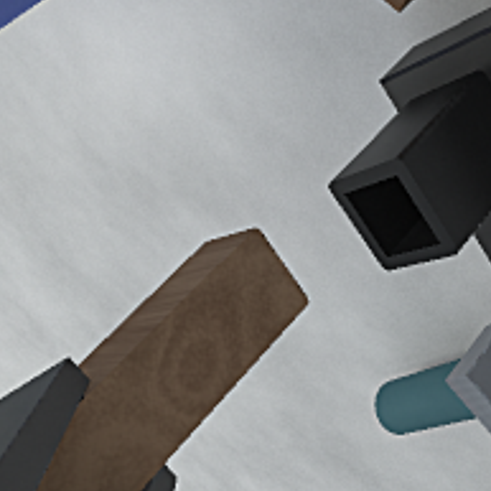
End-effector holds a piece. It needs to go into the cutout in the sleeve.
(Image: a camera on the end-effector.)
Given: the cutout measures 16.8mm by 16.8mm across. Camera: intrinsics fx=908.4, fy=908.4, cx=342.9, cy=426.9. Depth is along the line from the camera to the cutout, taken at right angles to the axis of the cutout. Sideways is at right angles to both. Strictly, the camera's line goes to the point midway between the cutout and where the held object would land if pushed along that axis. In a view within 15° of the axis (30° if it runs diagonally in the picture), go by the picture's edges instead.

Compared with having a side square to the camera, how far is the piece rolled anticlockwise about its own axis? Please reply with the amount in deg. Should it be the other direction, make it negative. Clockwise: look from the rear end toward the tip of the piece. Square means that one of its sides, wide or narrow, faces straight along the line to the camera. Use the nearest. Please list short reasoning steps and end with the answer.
Across its tip, its midline runs from (237, 235) to (282, 298)
Square to the camera, that would run from (231, 239) to (288, 295)
So it's rolled about 18° clockwise
So: -18
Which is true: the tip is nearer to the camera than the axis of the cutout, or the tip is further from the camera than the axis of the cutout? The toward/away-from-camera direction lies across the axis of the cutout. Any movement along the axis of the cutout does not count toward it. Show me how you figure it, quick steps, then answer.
Tip at (260, 267), cutout at (391, 218)
Gap along the axis ≈ 34.6 mm
Pushed straight in, it lands at (364, 159)
Its miss has a component of 22.6 px nearer to the camera
Scale that way ≈ 3.2 px/mm
Offset = 22.6 / 3.2 = 7.1 mm
So: Nearer
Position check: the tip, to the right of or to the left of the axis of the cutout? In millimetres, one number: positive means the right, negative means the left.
-11.9
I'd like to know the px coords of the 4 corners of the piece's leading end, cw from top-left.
(216, 241), (260, 229), (306, 294), (260, 302)
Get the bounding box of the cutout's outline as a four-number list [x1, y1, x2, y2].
[343, 175, 440, 257]
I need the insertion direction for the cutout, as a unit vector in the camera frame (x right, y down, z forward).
[0.56, -0.70, 0.45]
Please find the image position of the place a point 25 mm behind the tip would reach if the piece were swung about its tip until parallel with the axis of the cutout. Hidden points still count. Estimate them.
(171, 359)
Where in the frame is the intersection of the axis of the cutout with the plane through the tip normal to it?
(294, 326)
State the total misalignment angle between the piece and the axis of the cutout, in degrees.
0°
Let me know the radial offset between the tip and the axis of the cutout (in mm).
13.9 mm
